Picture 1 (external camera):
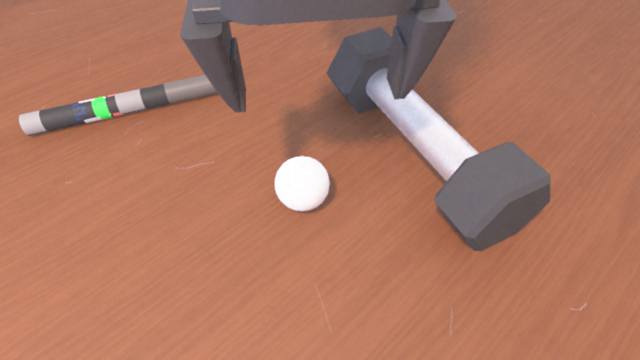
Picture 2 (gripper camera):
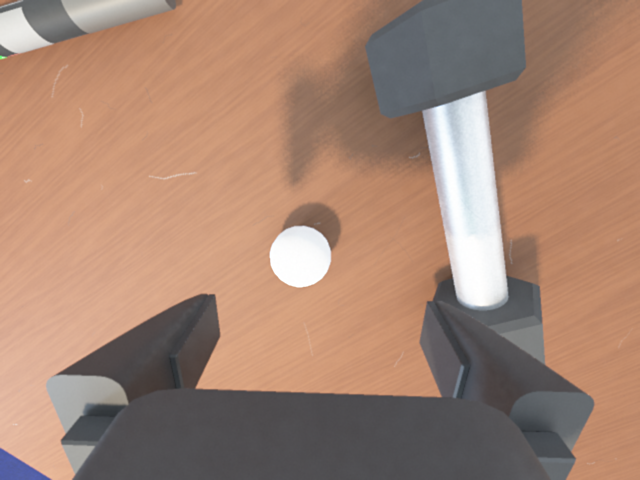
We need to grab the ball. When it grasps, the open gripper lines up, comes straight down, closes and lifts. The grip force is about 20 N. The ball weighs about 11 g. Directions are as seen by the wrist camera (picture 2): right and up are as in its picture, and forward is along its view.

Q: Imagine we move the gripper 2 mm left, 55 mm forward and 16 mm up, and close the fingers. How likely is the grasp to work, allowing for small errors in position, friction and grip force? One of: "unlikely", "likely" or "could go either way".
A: could go either way
